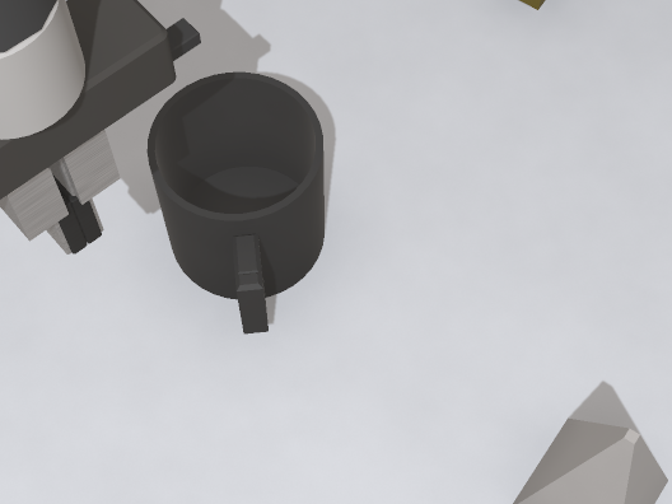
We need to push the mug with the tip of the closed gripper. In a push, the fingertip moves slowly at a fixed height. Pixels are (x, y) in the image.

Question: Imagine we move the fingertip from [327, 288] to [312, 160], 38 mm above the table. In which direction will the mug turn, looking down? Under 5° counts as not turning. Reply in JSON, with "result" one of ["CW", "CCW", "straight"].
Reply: {"result": "CCW"}
